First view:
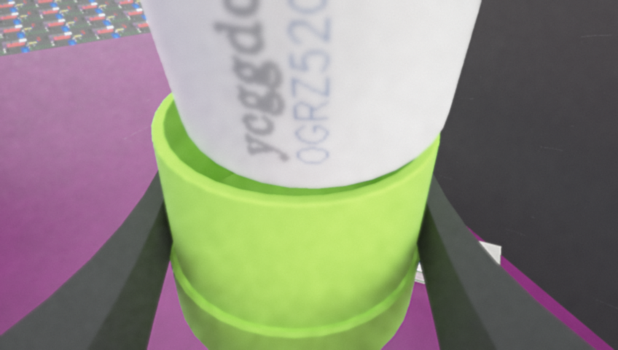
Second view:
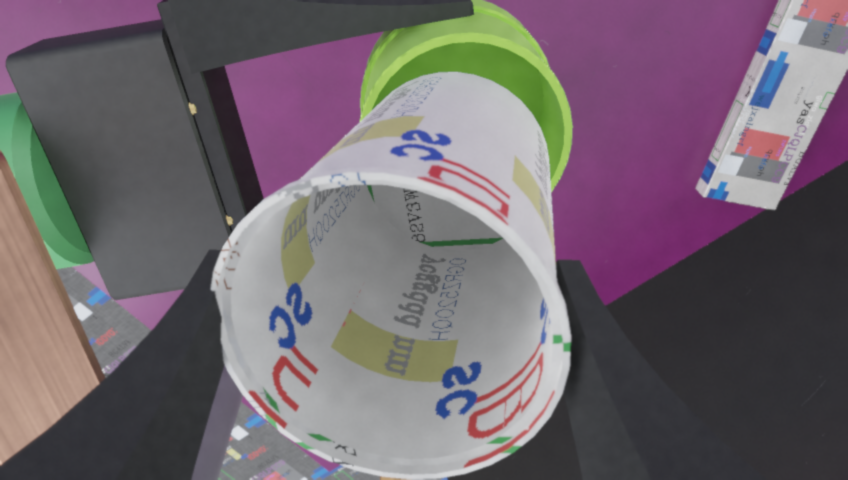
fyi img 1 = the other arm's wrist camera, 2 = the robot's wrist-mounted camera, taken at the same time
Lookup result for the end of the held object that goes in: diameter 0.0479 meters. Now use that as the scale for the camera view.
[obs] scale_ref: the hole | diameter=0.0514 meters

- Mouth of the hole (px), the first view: (297, 112)
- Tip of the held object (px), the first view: (313, 85)
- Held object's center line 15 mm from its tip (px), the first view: (311, 9)
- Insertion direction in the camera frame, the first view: [-0.02, 0.79, 0.61]
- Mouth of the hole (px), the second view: (465, 142)
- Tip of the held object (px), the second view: (452, 167)
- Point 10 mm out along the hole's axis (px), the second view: (468, 157)
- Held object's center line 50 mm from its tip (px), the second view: (414, 263)
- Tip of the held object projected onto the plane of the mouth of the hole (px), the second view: (450, 155)
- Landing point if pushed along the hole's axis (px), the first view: (312, 124)

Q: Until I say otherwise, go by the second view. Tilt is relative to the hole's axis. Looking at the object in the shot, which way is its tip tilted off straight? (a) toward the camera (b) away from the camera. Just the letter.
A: b

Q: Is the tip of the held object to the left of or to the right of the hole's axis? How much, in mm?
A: Left, 5 mm

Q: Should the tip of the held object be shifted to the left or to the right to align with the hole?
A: Right

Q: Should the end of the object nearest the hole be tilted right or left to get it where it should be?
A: left

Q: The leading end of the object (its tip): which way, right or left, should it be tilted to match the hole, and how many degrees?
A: Left, 11°

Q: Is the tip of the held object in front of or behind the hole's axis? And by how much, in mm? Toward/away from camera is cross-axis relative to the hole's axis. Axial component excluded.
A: Behind, 3 mm

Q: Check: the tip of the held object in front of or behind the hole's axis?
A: Behind
